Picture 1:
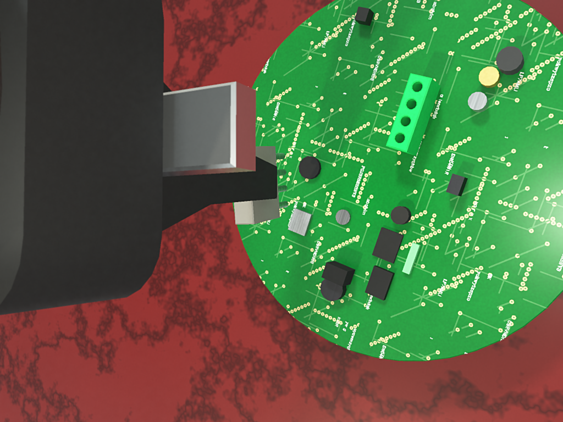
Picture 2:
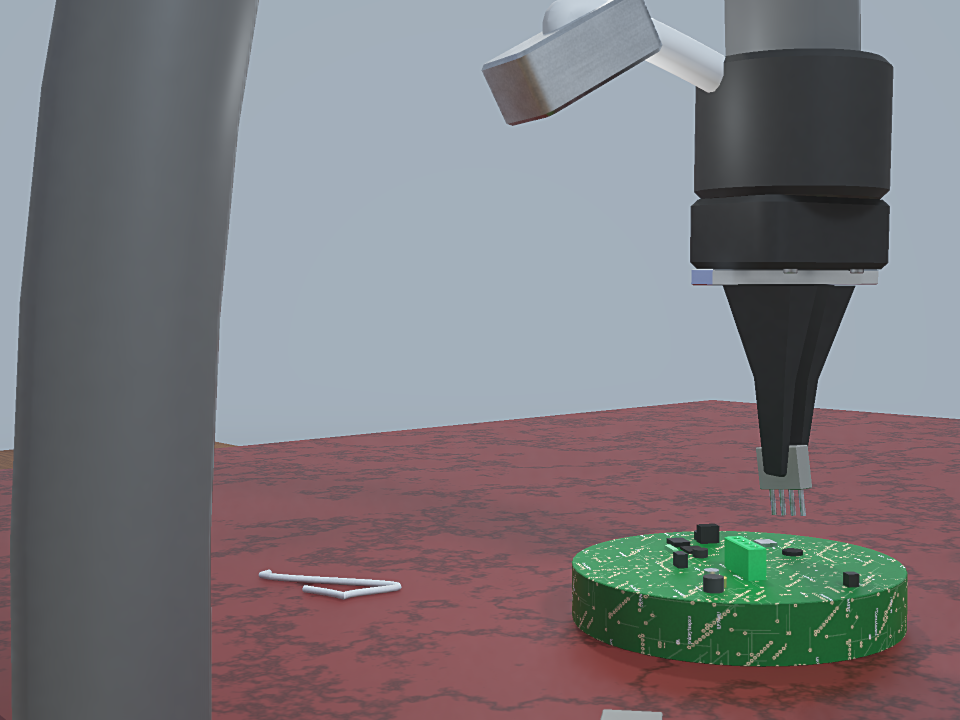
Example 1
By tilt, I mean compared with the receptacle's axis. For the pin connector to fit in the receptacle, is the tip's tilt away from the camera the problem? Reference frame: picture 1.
Yes

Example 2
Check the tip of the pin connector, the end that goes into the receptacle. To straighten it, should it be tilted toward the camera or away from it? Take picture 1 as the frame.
Toward the camera

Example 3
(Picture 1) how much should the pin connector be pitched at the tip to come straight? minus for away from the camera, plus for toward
+4°

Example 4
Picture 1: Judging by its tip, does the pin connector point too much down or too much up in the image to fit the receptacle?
up

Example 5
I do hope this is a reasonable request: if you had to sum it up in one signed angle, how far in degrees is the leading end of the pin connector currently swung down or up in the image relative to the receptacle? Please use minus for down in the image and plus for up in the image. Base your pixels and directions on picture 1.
+6°

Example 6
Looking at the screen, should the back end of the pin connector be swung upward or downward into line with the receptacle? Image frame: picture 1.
upward

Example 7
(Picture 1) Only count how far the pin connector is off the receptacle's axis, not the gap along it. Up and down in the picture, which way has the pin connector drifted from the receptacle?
Down

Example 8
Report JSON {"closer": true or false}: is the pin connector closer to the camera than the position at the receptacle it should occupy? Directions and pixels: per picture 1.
{"closer": false}

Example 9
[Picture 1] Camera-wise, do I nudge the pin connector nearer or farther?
nearer

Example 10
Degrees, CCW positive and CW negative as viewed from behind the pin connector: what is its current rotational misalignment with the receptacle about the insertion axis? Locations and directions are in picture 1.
20°

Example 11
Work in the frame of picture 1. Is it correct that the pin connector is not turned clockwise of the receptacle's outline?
Yes

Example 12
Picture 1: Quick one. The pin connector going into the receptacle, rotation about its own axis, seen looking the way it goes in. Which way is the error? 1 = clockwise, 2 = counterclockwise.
2
